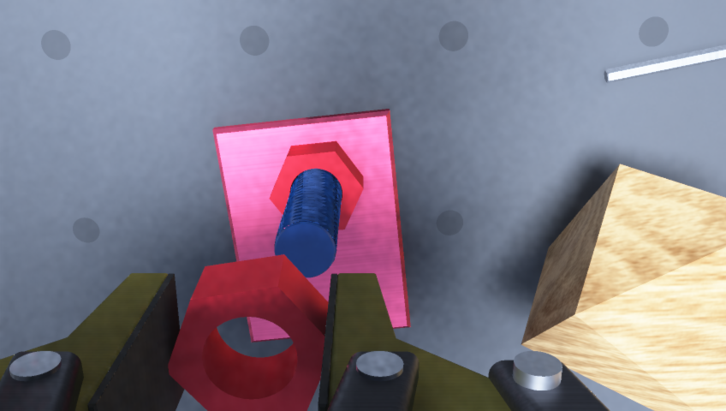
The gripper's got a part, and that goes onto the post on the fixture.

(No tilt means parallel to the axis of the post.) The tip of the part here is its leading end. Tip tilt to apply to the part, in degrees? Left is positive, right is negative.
-2°
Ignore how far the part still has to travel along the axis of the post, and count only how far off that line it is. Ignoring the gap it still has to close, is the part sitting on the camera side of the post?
Yes
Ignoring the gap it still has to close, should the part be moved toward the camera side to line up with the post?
No
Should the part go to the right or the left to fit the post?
It should go to the right.
